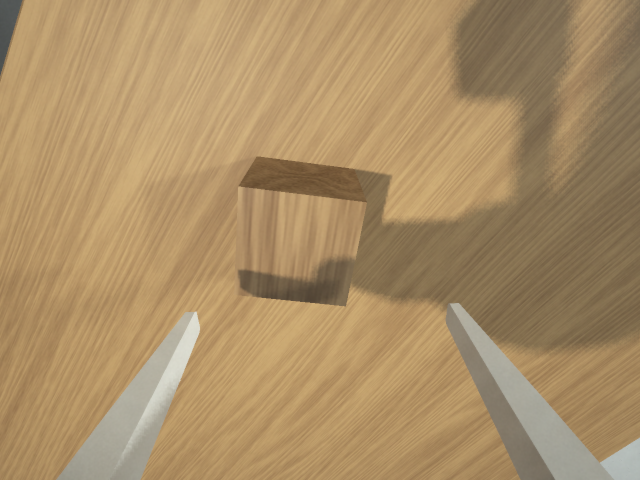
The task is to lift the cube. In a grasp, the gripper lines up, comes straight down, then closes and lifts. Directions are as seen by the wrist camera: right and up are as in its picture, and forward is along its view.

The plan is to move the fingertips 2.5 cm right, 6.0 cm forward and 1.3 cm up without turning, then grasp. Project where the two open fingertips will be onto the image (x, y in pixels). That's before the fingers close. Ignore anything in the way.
(283, 269) and (454, 264)

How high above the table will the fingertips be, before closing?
2.8 cm

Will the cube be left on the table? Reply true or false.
true

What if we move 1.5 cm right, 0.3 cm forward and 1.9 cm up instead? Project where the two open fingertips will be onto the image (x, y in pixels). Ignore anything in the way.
(240, 268) and (482, 260)

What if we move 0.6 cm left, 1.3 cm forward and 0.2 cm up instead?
(194, 308) and (420, 301)

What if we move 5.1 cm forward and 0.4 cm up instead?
(231, 289) and (411, 283)

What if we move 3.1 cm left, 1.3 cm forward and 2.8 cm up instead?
(131, 242) and (358, 235)

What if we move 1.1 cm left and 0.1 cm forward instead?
(168, 319) and (414, 311)

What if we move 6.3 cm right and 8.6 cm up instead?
(371, 85) and (619, 77)

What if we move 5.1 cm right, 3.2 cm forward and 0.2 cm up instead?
(333, 299) and (534, 292)
